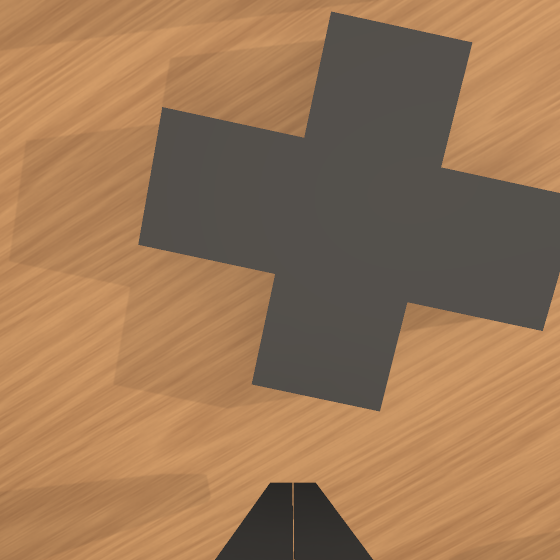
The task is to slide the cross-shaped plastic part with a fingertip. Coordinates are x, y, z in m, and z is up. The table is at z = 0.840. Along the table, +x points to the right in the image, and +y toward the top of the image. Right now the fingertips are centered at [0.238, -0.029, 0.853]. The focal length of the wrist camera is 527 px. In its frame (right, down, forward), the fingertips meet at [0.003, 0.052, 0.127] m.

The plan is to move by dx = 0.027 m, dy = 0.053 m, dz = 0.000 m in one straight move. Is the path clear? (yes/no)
no
